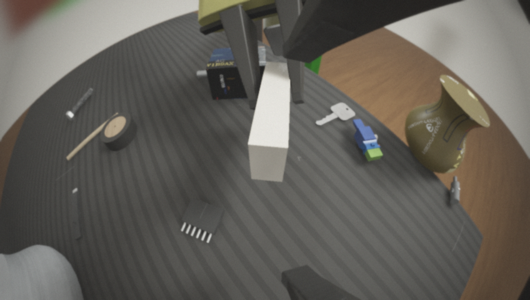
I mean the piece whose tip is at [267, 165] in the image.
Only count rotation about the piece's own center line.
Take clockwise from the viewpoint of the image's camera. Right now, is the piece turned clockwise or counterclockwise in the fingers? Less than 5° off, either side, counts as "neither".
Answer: clockwise
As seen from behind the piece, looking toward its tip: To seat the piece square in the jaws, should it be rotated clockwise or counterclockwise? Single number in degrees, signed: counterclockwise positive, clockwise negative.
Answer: -17.8
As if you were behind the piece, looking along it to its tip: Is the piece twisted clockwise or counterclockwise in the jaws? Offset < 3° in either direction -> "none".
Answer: counterclockwise
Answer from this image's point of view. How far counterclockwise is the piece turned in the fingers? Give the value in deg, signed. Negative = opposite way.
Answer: -17.8
